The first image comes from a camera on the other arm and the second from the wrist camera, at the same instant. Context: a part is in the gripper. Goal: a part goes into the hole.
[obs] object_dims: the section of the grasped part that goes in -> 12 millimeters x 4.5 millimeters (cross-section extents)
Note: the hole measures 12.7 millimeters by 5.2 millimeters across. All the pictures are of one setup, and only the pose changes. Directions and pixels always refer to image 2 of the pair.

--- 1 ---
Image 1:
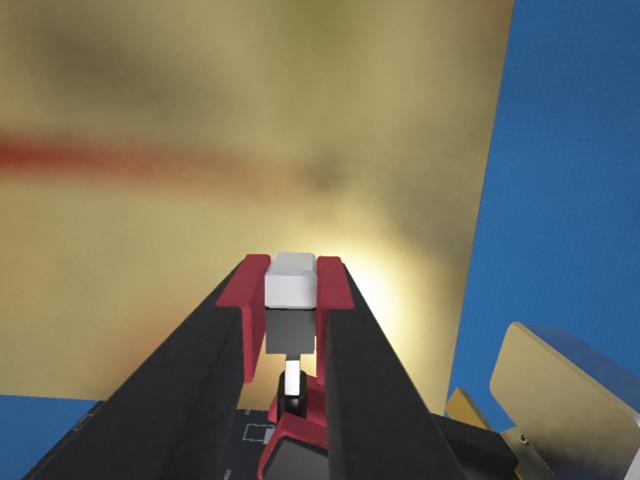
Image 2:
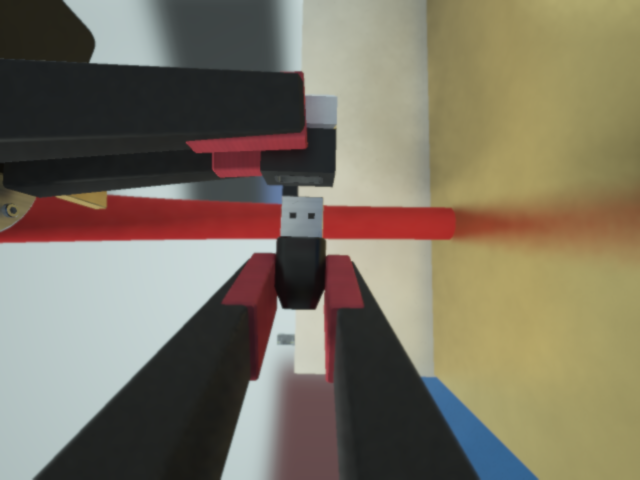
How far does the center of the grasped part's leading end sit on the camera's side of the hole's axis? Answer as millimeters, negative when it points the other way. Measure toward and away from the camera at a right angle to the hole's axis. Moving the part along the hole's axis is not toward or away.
0.5
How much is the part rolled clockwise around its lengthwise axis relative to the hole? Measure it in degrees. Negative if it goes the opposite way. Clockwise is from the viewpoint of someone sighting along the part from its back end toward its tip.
0
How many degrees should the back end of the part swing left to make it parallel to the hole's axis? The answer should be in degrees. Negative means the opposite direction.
0
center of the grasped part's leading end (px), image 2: [303, 198]

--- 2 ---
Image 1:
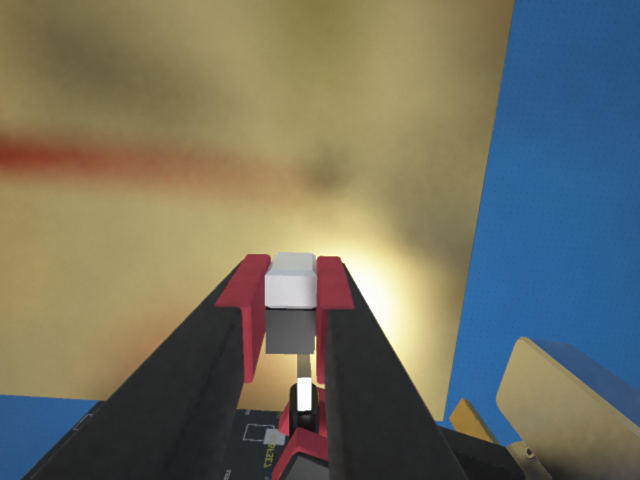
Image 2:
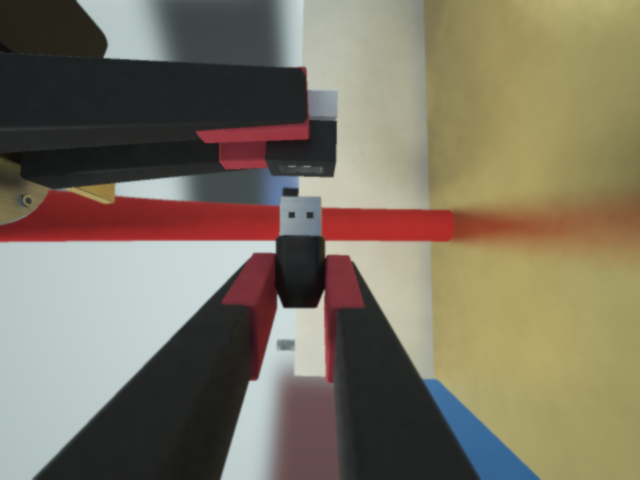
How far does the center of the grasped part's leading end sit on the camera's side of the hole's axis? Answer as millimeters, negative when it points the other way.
3.8
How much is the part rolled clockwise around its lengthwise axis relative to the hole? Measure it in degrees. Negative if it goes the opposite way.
3
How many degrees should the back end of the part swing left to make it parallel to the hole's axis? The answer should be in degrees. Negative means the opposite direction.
2
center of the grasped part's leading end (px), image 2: [300, 198]

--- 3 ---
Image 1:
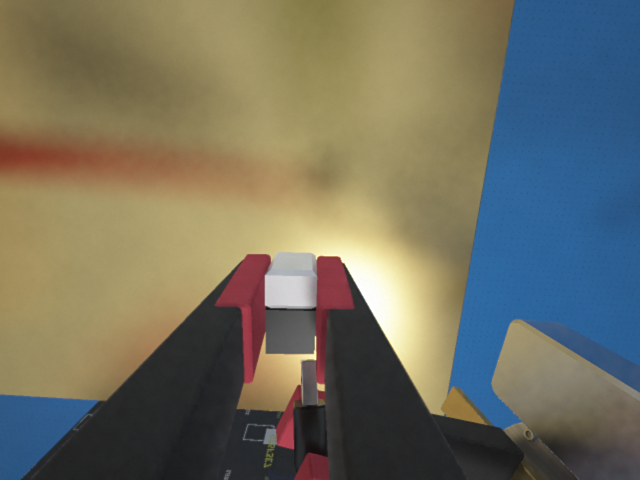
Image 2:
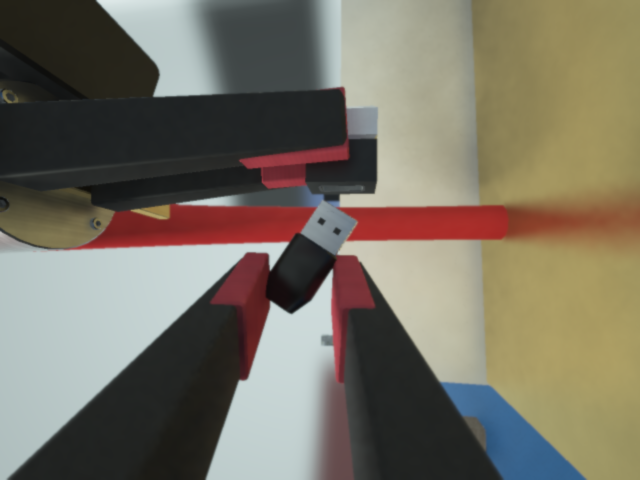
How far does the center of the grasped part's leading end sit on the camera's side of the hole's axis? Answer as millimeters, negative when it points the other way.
5.2
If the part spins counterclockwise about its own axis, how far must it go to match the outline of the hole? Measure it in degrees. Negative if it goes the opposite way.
3
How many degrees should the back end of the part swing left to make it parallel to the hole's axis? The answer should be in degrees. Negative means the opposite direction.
-32
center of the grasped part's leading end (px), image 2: [340, 211]
